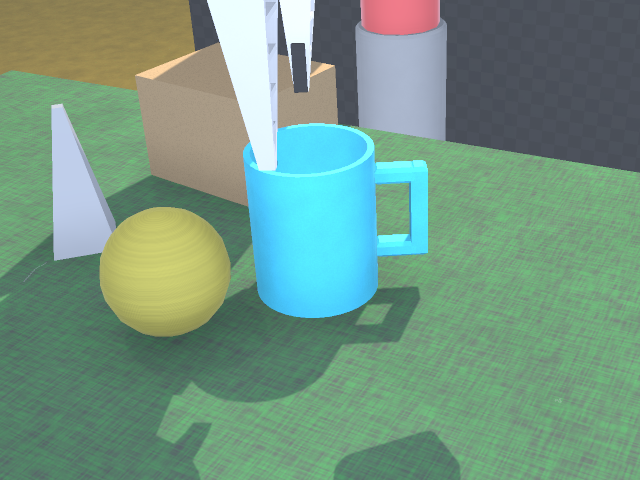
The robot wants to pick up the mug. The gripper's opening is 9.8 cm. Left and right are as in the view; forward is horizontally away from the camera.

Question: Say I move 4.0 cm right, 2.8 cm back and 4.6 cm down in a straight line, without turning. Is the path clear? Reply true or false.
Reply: true
